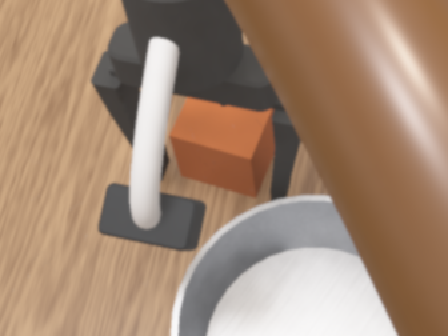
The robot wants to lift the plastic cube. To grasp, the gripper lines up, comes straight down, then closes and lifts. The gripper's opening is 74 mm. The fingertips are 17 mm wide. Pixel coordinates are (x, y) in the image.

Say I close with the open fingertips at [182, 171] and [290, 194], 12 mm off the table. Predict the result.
A finger hits the plastic cube on the way in.
